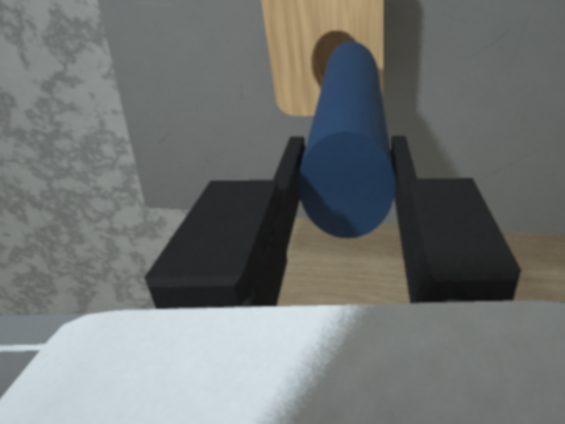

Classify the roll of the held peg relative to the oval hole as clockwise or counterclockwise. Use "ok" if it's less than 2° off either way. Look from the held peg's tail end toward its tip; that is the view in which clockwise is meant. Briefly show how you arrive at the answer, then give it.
Across its tip, its midline runs from (326, 77) to (378, 77)
Matched to the oval hole, that would run from (326, 77) to (378, 76)
So it's rolled about 1° clockwise
Answer: ok

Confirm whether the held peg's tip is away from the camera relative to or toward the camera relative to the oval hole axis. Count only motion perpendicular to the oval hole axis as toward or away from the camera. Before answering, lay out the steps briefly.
Tip at (352, 77), oval hole at (338, 67)
Gap along the axis ≈ 19.0 mm
Pushed straight in, it lands at (352, 66)
Its miss has a component of 2.4 px toward the camera
Scale that way ≈ 1.71 px/mm
Offset = 2.4 / 1.71 = 1.4 mm
Answer: Toward

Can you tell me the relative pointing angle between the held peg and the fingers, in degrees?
3°

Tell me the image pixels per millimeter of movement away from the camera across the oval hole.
1.7

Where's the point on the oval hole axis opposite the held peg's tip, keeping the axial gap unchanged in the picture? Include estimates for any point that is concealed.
(336, 77)
